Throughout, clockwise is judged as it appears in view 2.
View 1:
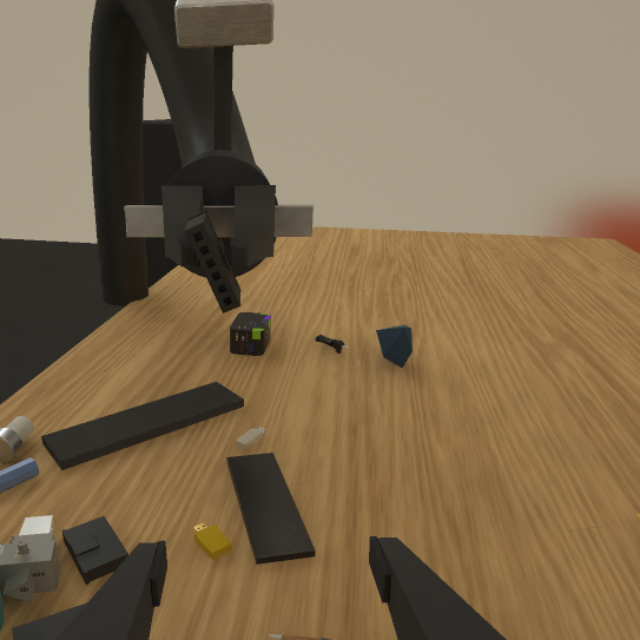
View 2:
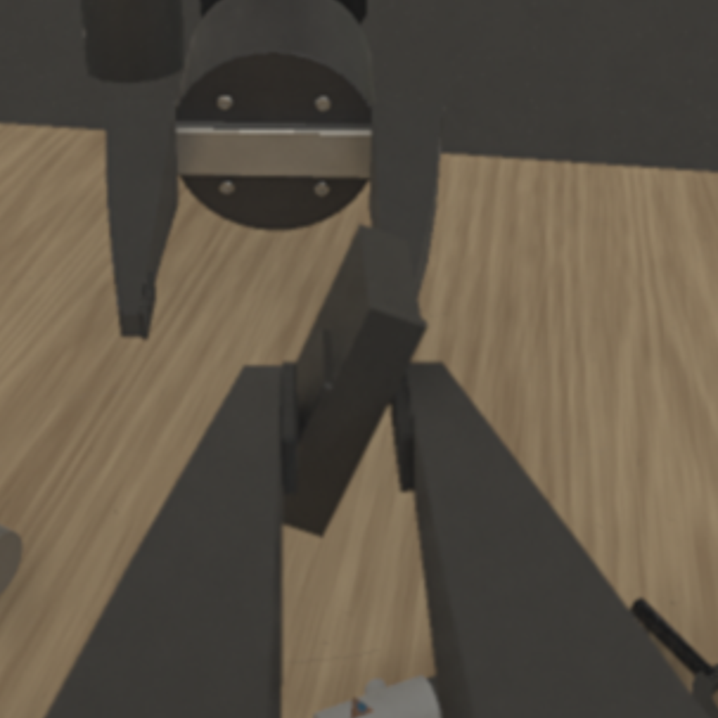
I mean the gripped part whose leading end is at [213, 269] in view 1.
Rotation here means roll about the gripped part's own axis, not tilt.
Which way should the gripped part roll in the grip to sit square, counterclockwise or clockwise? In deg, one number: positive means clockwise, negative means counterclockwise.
-23
